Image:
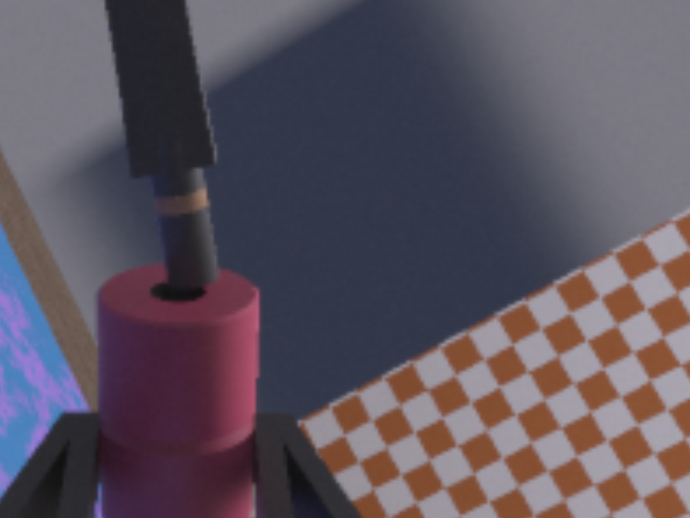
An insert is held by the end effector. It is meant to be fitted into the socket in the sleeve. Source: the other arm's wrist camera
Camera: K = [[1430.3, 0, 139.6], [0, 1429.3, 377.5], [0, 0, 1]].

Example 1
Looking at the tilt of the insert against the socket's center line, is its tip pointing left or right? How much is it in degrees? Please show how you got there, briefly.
Tip at (193, 281)
20 mm back along its center line: (159, 77)
If it were straight, that would be at (197, 77)
The difference has a component of 38.0 px left
At about 10.89 px/mm, that's 38.0 / 10.89 = 3.5 mm
Its rear end leans asin(3.5 / 20) = 10° that way, so its tip points right
Answer: right, 10°
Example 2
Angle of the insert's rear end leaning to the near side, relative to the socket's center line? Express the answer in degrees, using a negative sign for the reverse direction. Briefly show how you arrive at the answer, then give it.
If it were straight, the insert would be seen about 68° from end-on
It's seen about 73° from end-on
Its rear end leans 73 - 68 = 5° to the far side, so its tip points to the near side
Answer: -5
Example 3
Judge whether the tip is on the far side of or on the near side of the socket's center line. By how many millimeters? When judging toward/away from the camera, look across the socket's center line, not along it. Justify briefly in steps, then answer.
Tip at (193, 281), socket at (177, 291)
Gap along the axis ≈ 0.6 mm
Pushed straight in, it lands at (193, 287)
Its miss has a component of 4.5 px to the far side
Scale that way ≈ 3.9 px/mm
Offset = 4.5 / 3.9 = 1.2 mm
Answer: far side, 1.2 mm
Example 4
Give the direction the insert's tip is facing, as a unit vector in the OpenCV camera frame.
[0.17, 0.92, 0.35]
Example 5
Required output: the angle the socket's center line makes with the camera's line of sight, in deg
68°
